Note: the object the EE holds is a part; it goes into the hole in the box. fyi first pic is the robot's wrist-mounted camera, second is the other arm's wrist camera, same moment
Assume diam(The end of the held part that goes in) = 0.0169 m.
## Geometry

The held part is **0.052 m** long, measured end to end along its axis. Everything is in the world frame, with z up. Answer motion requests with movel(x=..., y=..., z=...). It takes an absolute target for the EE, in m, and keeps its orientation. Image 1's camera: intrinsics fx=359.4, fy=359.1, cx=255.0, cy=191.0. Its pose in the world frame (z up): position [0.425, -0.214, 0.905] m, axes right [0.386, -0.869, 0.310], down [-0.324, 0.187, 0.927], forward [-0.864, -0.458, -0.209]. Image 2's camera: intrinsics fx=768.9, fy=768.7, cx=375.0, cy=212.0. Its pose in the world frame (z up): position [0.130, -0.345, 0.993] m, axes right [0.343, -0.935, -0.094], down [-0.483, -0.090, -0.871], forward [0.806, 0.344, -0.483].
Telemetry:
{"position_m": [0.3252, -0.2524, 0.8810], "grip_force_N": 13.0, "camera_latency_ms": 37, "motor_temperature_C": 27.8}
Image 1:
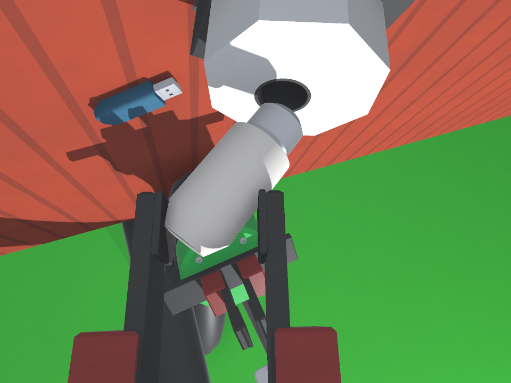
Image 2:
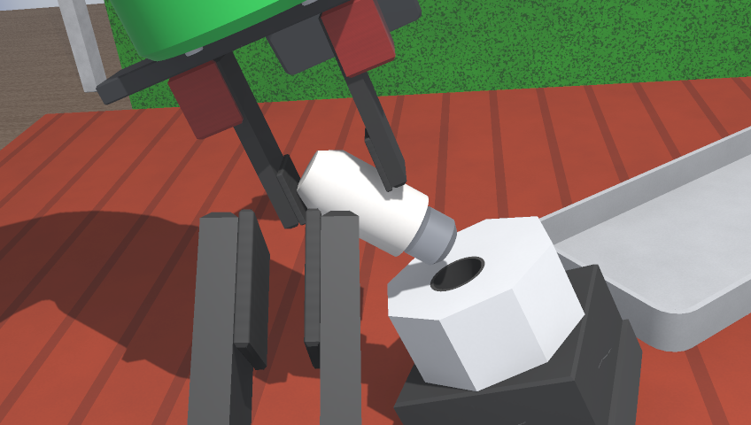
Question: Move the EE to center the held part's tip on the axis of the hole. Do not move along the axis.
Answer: movel(x=0.3227, y=-0.2523, z=0.8810)
